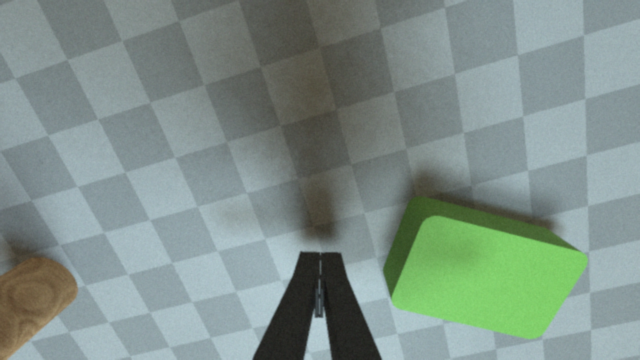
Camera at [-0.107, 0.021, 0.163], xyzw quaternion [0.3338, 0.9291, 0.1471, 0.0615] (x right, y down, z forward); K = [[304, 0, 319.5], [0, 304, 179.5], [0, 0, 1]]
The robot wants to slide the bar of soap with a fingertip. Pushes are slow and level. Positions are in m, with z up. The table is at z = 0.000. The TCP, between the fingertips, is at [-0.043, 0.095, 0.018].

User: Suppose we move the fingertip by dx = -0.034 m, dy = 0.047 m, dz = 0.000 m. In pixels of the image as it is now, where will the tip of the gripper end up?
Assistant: [420, 287]

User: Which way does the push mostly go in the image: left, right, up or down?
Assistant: right

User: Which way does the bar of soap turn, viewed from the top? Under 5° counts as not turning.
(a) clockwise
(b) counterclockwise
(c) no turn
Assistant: b
